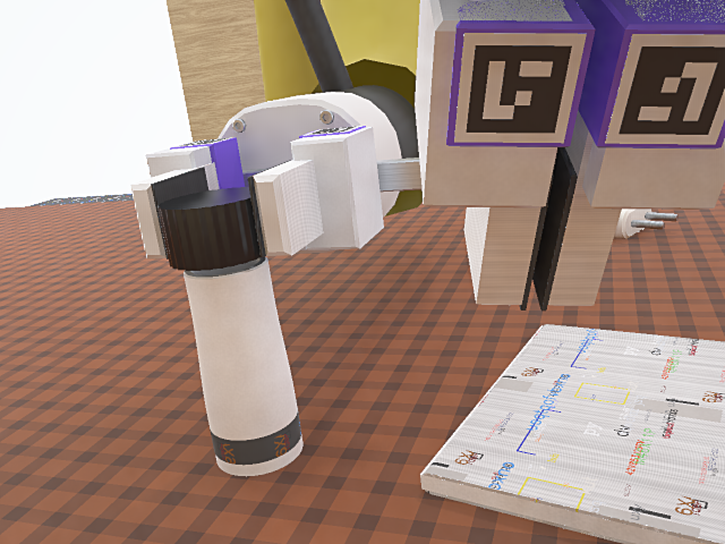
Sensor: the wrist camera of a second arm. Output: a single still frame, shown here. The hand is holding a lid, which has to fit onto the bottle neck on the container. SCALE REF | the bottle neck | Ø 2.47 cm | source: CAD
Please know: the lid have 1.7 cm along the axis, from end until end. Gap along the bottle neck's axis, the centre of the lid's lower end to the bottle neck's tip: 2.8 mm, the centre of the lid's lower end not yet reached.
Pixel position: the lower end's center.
[222, 255]
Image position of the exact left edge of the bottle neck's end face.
[184, 271]
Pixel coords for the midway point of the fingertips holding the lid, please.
[206, 220]
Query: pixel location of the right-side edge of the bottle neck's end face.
[265, 257]
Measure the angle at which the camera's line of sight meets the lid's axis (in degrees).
76 deg
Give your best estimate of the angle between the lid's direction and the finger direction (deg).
90 deg
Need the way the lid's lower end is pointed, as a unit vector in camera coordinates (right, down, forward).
[0.12, 0.95, 0.29]
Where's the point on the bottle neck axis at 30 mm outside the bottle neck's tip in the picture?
[206, 162]
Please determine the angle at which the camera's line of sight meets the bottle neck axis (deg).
75 deg
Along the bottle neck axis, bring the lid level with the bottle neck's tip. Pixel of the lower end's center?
[223, 264]
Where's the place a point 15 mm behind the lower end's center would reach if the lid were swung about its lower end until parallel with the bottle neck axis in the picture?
[212, 205]
